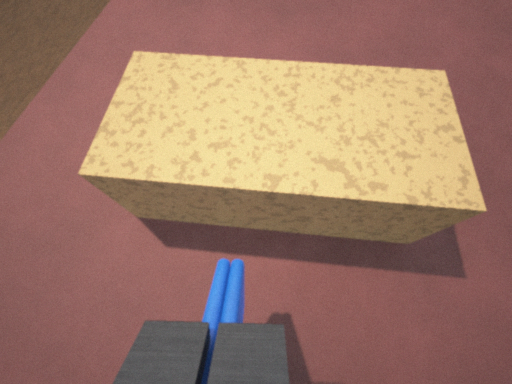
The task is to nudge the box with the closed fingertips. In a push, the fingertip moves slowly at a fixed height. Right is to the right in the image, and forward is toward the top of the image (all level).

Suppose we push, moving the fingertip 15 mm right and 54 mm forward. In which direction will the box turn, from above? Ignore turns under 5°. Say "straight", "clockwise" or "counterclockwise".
straight

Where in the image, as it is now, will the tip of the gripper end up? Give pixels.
(269, 157)

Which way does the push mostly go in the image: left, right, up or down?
up

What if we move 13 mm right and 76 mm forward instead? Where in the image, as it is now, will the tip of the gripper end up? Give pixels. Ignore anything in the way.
(264, 119)

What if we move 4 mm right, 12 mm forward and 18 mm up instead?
(241, 240)

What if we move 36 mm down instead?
(238, 290)
